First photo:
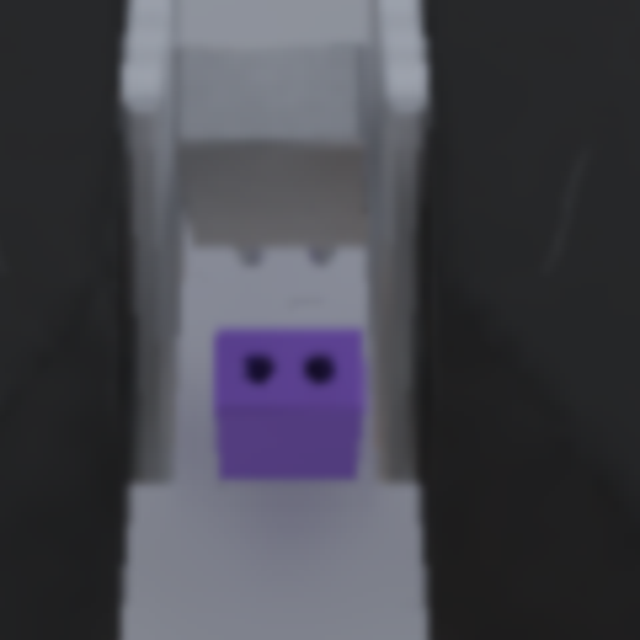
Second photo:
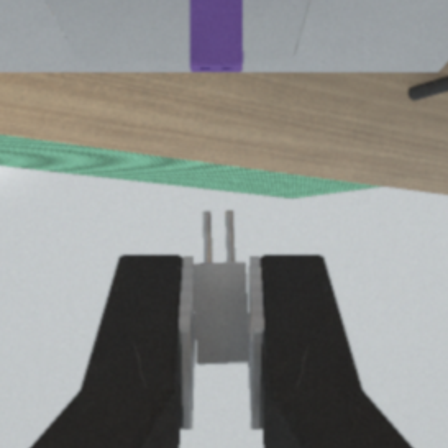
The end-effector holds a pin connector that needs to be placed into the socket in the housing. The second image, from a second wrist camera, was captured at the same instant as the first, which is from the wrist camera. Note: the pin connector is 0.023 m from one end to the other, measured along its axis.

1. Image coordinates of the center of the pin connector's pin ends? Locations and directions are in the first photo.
(286, 253)
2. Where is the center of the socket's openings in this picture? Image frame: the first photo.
(289, 368)
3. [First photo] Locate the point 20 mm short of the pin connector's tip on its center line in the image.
(270, 118)
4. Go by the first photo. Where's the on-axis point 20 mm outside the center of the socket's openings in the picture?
(291, 258)
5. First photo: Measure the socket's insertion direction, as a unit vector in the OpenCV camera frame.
[0.00, 0.33, 0.94]
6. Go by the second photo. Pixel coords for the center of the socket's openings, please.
(216, 68)
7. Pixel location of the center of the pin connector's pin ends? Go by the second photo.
(217, 211)
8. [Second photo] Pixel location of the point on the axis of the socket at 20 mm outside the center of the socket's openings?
(216, 192)
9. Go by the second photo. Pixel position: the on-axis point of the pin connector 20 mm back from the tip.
(222, 342)
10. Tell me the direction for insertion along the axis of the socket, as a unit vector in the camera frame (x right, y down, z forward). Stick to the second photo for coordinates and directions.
[0.00, -0.99, 0.17]
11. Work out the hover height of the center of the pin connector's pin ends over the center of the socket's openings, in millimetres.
23 mm
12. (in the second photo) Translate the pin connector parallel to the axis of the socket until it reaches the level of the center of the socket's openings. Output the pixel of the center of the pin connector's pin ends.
(218, 67)
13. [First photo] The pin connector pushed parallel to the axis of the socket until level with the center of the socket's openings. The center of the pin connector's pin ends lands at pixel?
(284, 380)
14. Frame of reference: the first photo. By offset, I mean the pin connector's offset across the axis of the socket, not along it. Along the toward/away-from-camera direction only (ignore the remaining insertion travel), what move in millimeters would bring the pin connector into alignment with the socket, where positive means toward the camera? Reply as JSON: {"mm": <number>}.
{"mm": -1}
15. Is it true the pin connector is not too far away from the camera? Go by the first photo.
Yes
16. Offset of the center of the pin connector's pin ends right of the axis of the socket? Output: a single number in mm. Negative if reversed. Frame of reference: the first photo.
0
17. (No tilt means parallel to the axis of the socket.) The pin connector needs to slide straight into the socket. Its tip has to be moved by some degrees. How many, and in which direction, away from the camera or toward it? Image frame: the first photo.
2 degrees, toward the camera.
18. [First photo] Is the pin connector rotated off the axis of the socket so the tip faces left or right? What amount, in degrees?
right, 2°
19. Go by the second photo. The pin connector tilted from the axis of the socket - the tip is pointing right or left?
left
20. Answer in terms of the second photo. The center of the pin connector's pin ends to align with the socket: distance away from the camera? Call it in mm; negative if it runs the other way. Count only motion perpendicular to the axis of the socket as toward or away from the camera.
1
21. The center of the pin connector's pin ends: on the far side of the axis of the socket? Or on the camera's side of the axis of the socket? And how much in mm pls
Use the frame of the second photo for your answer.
camera's side, 1 mm
